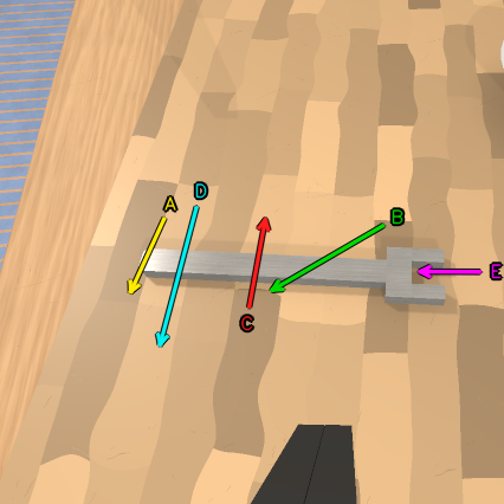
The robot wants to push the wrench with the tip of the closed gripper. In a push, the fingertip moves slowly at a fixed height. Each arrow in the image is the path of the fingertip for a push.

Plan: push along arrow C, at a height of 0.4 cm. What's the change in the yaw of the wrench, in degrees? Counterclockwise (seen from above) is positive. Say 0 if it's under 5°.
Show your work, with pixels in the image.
The push goes from (249, 306) to (265, 219).
In the image, it goes mostly up.
The center of mass is at (307, 270).
The push's line passes left of the center of mass.
Pushing up, left of the center of mass, turns it clockwise.
Answer: -30
